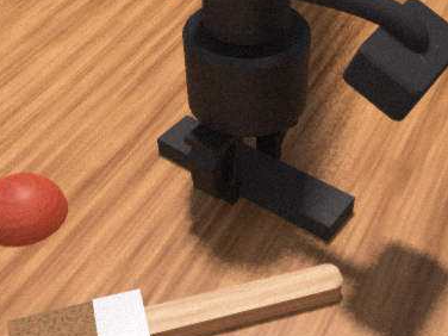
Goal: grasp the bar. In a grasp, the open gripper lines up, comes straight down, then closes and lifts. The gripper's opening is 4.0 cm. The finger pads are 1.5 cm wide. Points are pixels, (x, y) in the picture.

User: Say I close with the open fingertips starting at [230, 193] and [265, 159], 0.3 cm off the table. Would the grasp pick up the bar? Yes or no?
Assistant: Yes
